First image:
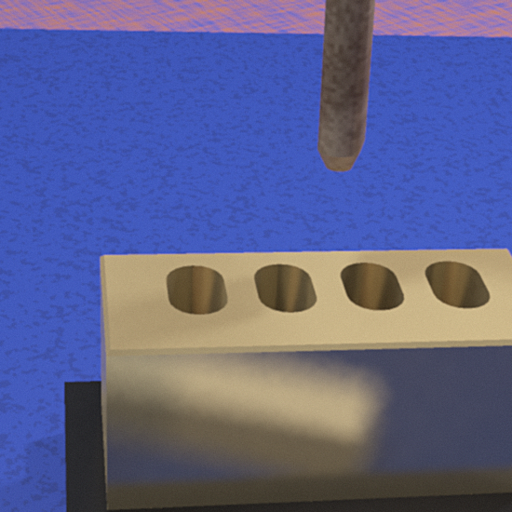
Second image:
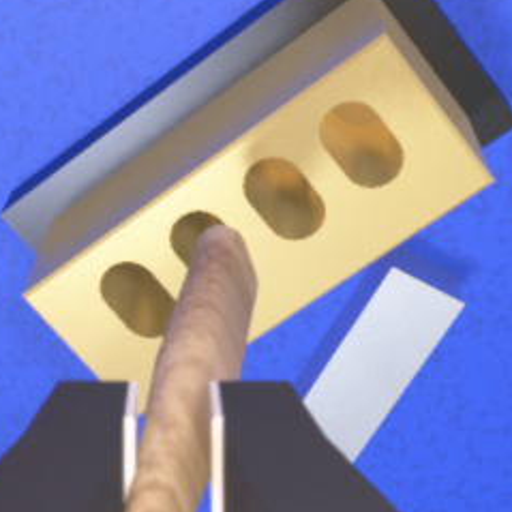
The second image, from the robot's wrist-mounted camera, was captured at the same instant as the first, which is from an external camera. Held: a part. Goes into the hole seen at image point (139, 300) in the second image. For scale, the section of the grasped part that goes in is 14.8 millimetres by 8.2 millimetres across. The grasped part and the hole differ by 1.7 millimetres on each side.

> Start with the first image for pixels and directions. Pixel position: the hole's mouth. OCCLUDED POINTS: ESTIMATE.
(196, 289)
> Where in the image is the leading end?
(340, 163)
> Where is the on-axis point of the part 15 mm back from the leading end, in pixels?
(345, 87)
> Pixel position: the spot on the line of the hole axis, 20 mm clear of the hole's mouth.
(200, 199)
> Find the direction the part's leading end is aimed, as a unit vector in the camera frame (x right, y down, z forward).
[-0.03, 0.88, 0.47]
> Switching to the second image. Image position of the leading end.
(230, 257)
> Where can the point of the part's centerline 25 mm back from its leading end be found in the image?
(214, 315)
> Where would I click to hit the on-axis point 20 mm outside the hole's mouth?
(129, 350)
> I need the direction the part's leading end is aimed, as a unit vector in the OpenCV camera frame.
[0.14, -0.35, 0.93]
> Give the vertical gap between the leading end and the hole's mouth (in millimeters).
25
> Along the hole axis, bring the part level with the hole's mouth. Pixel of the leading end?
(233, 202)
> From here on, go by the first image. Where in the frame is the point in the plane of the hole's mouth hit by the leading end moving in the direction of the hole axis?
(328, 272)
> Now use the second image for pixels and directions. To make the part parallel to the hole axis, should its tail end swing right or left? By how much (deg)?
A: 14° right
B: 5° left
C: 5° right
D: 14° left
C
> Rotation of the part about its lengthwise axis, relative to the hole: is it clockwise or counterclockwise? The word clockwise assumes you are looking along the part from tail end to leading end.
clockwise
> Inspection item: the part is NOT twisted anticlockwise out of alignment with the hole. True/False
True
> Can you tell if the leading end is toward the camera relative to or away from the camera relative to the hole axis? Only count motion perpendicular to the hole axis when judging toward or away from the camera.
toward
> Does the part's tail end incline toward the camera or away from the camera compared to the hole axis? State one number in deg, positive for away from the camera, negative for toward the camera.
-4
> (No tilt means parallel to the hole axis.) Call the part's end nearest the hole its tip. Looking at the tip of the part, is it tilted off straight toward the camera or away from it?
Away
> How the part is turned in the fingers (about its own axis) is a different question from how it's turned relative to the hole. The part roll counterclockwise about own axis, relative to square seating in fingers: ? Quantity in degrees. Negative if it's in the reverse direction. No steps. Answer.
19
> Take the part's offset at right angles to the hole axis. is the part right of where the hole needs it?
yes
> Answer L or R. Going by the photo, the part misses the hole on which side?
R
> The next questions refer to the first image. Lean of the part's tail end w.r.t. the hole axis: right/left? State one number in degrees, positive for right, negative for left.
-2
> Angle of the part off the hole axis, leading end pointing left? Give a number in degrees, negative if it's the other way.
-2
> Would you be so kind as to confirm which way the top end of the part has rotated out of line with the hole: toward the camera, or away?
Away
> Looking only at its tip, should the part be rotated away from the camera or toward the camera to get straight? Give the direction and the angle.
Away from the camera, 6°
